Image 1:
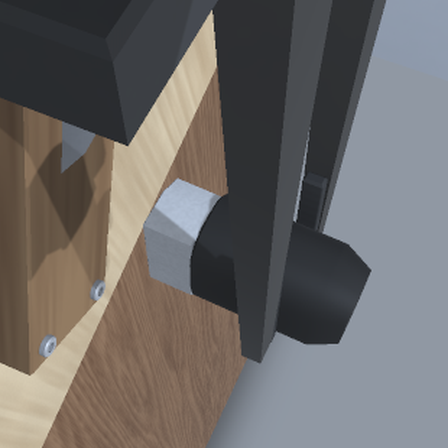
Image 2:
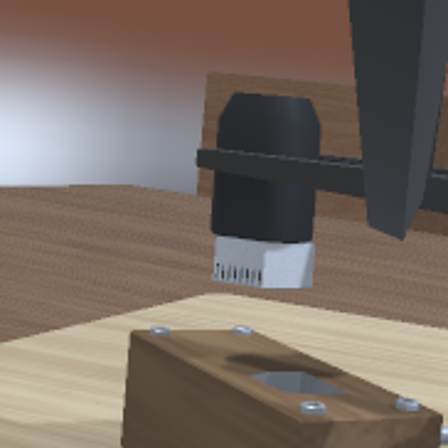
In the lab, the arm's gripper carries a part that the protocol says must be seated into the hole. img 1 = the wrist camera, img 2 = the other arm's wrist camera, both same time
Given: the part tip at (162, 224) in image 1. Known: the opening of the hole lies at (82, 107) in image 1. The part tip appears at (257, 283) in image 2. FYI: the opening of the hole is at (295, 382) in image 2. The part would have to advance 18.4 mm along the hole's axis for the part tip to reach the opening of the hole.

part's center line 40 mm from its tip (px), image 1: (343, 303)
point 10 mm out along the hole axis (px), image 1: (130, 125)
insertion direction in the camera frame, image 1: [-0.91, -0.38, 0.16]
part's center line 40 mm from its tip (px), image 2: (271, 106)
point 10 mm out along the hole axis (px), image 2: (300, 337)
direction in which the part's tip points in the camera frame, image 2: [-0.08, 0.99, 0.08]
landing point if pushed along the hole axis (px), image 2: (249, 362)
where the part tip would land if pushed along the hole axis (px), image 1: (82, 193)

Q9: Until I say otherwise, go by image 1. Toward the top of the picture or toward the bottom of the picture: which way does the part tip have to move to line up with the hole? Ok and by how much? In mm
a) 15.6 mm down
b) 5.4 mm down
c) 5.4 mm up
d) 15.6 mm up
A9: d

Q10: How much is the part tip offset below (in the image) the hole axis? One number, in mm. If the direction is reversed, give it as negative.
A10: +15.6

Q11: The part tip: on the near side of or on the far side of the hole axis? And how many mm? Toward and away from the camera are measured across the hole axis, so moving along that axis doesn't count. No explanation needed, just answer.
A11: far side, 12.1 mm

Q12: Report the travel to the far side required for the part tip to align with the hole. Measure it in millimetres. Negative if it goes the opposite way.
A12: -12.1

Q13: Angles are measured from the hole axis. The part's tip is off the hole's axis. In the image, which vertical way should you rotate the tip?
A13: Down

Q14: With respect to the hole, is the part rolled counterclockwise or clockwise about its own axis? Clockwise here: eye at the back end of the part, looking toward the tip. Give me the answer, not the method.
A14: counterclockwise

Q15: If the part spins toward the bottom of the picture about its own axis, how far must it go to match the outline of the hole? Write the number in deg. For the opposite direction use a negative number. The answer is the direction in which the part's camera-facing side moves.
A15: -24

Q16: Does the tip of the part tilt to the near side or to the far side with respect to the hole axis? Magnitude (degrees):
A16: near side, 1°

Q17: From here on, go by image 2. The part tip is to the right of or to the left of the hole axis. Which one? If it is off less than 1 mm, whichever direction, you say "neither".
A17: left

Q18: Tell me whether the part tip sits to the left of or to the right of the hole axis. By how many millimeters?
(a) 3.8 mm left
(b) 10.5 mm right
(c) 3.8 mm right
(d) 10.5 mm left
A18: d
